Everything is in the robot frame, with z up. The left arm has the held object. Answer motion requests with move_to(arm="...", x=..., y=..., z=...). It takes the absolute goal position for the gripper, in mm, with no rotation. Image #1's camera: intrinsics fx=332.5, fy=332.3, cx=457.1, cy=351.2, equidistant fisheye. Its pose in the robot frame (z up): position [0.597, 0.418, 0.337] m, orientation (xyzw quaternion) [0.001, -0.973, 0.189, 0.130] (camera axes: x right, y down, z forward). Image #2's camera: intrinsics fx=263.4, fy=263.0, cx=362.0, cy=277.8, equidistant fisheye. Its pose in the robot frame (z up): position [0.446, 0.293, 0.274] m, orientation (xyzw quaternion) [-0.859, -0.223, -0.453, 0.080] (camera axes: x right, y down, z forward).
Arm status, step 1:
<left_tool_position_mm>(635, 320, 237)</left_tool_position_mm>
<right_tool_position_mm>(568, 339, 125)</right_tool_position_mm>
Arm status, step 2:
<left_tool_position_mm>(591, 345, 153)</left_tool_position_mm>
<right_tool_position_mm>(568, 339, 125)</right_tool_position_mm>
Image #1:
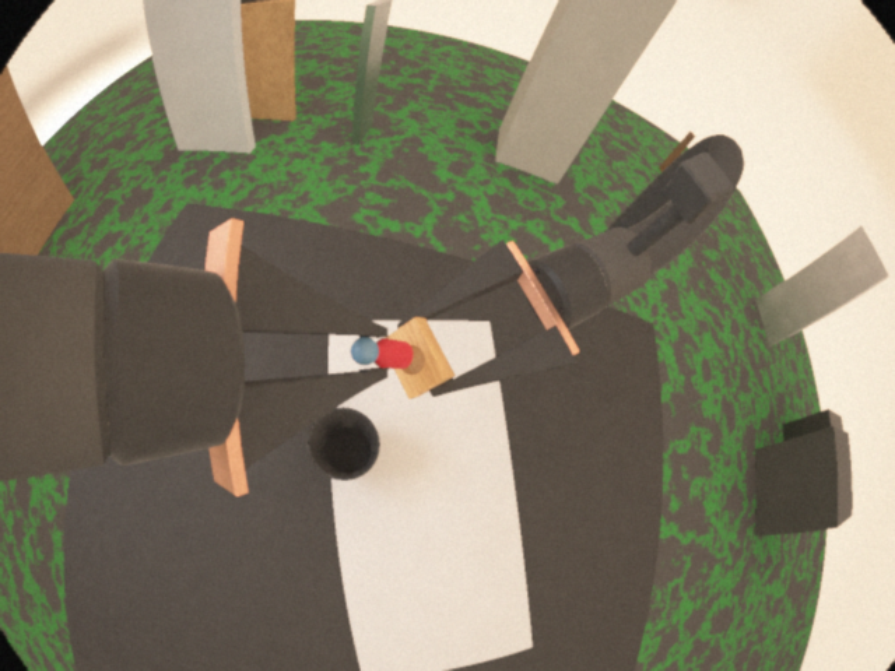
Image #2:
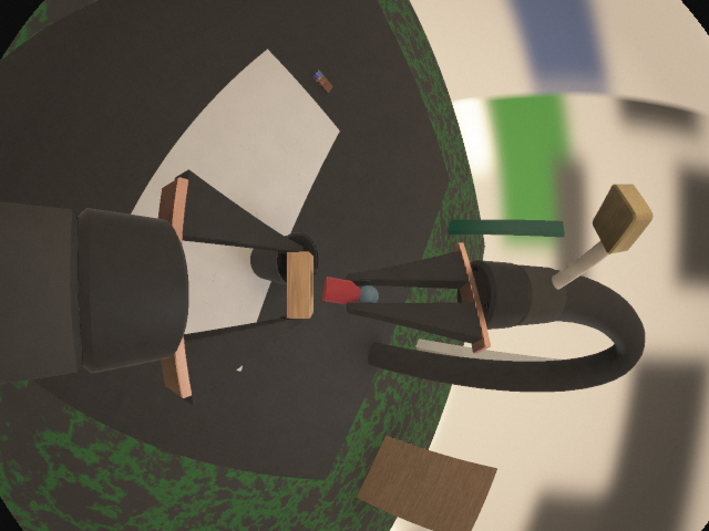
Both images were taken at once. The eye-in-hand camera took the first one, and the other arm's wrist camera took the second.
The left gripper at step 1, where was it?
(635, 320, 237)
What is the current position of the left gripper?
(591, 345, 153)
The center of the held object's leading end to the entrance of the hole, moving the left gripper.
move_to(arm="left", x=585, y=345, z=145)
